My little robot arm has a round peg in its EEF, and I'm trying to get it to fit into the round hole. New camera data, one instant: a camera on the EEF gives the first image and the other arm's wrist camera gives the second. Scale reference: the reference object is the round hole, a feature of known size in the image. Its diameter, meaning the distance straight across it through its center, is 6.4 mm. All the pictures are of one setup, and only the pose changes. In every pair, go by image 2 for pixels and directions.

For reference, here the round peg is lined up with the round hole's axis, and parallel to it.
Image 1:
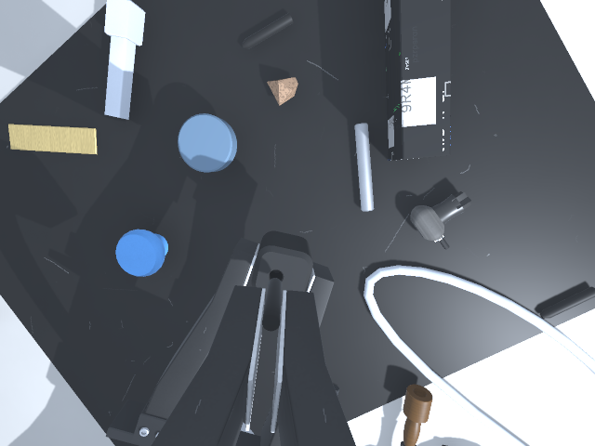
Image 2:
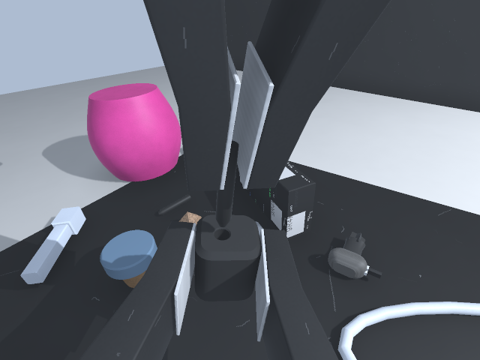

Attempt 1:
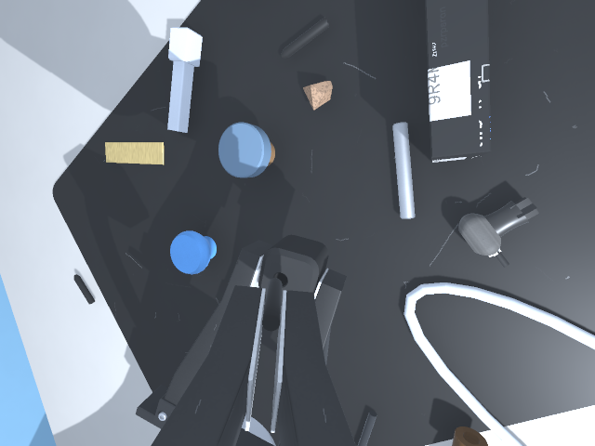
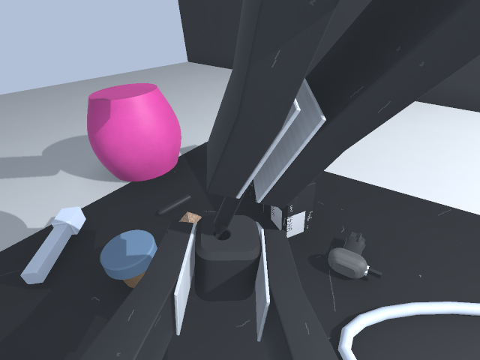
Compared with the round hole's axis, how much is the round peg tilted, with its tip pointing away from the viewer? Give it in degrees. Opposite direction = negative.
-2.5

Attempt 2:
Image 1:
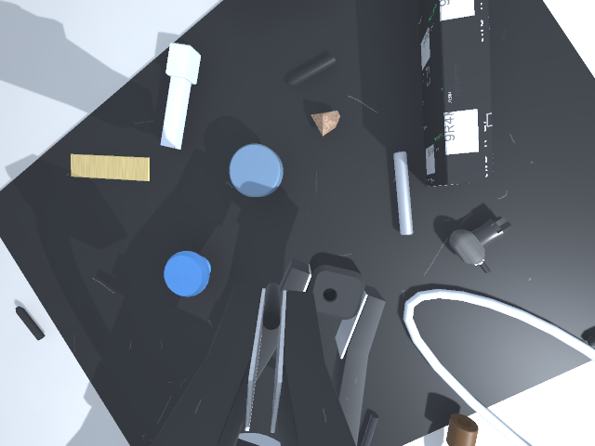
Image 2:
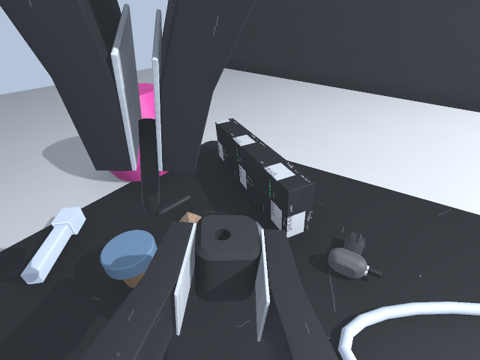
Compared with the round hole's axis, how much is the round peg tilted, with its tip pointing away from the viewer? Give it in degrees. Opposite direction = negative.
-0.4

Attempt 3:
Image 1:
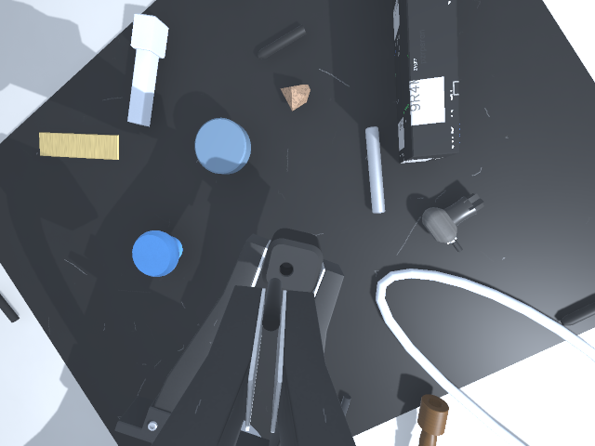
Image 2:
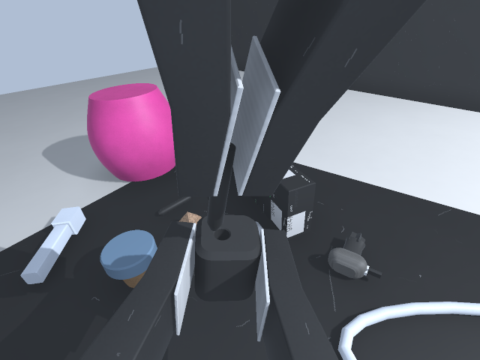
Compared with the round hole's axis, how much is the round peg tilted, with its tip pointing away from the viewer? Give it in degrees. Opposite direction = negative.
+2.7
